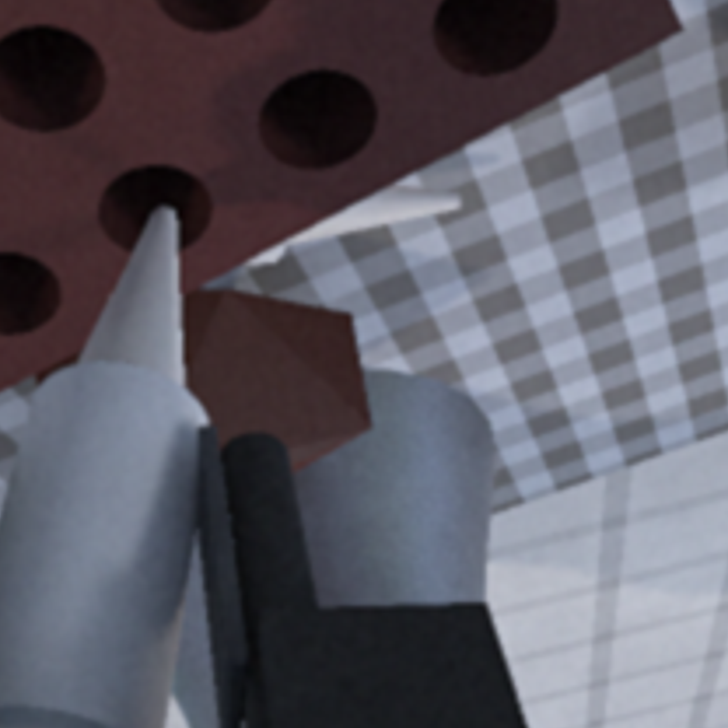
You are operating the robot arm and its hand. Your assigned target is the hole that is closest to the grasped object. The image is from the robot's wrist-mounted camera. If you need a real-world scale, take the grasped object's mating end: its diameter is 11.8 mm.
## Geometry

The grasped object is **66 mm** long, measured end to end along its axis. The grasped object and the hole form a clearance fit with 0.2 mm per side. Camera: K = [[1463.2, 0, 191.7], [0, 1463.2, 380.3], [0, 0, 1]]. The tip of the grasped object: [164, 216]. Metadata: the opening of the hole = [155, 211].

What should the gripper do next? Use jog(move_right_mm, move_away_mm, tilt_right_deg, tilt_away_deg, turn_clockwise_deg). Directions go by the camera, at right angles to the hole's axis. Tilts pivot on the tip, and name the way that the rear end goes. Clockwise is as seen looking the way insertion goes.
jog(-0.9, 1.1, 11, 0, 0)
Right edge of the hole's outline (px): [212, 206]
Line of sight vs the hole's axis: 38 degrees
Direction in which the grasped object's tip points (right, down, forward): [0.12, -0.71, 0.70]
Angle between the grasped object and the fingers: 14 degrees
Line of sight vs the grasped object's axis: 40 degrees
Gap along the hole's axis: 2.4 mm
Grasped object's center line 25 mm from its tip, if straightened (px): [179, 382]
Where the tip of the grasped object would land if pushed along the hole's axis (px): [163, 202]
